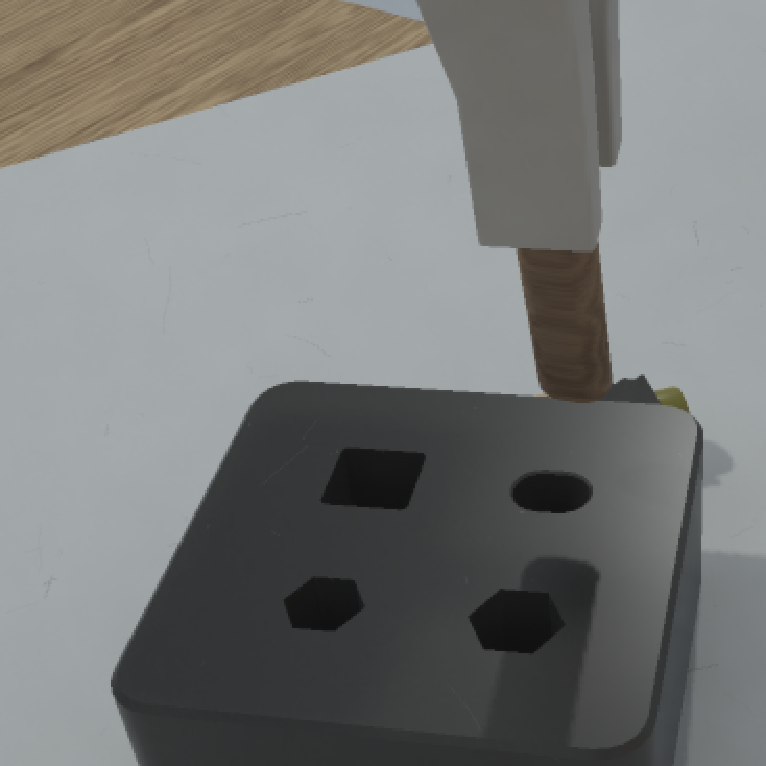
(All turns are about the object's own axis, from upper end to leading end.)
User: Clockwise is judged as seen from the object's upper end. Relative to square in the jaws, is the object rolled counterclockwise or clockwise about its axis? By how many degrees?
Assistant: clockwise, 7°
